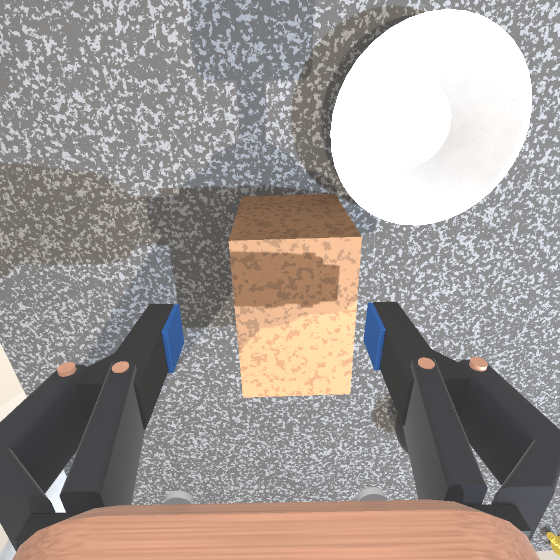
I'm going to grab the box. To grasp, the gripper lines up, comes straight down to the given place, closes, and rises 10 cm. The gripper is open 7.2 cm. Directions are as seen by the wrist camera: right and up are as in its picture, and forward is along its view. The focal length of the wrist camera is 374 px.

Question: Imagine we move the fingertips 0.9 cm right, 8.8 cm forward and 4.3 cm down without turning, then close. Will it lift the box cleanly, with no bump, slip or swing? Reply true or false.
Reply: false

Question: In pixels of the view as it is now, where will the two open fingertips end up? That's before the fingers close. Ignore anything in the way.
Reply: (233, 376) and (348, 374)

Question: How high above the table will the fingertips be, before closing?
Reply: 5.1 cm

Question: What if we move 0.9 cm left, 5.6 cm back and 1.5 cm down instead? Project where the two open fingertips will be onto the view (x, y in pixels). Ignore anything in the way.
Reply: (86, 410) and (382, 406)
